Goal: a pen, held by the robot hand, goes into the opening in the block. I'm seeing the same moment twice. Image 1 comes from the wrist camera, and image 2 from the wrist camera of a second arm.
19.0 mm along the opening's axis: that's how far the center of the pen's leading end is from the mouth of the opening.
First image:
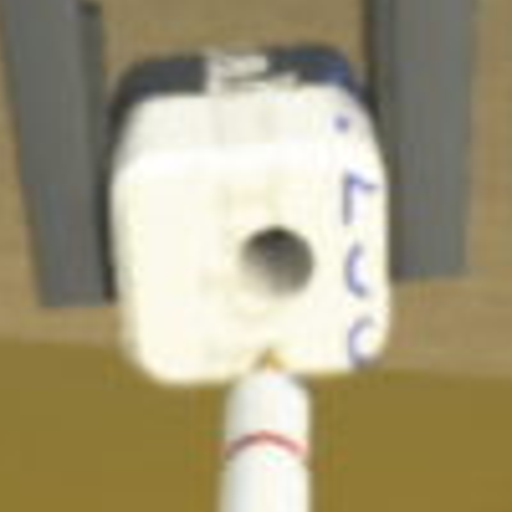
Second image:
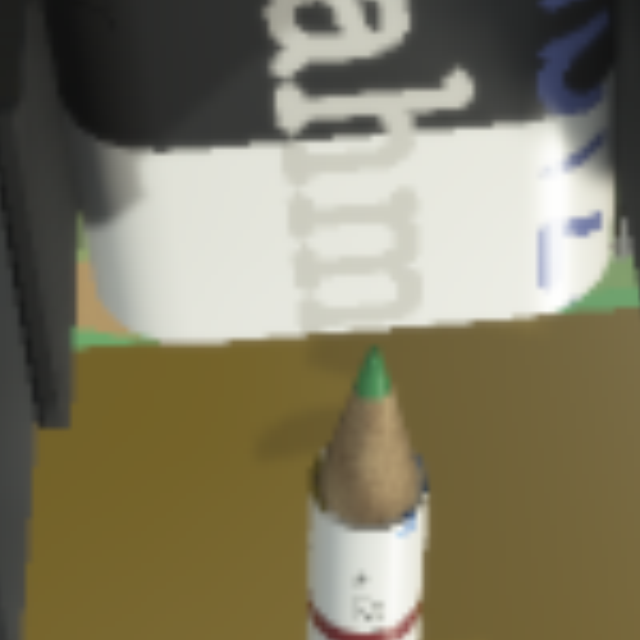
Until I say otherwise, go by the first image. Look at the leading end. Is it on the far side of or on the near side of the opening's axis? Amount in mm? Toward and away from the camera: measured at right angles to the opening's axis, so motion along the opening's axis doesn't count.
1 mm to the far side
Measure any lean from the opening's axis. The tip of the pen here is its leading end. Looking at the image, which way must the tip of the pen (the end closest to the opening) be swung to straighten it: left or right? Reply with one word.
left
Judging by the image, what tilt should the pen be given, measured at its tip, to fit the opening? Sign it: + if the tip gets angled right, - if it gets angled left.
-4°
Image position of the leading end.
(268, 345)
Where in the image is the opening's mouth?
(275, 266)
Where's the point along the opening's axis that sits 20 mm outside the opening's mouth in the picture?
(285, 342)
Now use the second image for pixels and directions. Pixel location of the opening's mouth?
(389, 172)
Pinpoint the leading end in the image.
(374, 351)
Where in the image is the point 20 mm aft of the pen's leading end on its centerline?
(367, 520)
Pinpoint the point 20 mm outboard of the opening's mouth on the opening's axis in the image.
(401, 367)
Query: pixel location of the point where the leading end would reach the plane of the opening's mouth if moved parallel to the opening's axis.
(360, 165)
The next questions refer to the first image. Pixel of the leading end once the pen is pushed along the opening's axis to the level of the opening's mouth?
(260, 273)
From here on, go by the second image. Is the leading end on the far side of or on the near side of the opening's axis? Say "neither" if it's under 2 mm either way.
neither
